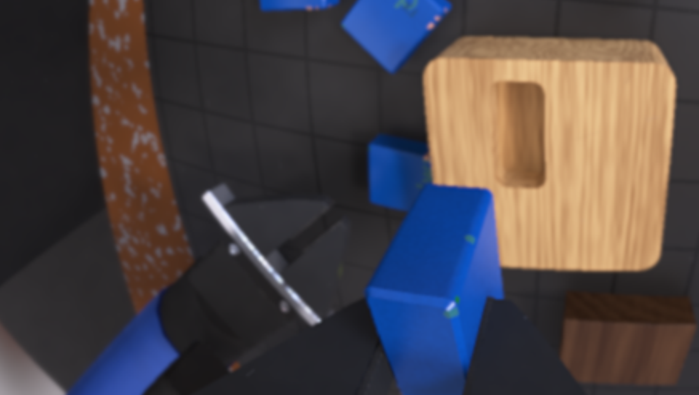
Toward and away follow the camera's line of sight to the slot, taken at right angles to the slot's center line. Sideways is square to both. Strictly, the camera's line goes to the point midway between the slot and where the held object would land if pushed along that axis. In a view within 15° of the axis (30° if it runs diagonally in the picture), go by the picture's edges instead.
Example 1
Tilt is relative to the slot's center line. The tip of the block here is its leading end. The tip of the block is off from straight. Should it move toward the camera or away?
away

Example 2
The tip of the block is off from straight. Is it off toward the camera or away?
toward

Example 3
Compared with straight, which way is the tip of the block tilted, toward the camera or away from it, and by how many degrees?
Toward the camera, 2°

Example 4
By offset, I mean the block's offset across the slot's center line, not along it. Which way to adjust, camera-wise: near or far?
Far.

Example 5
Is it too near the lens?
Yes
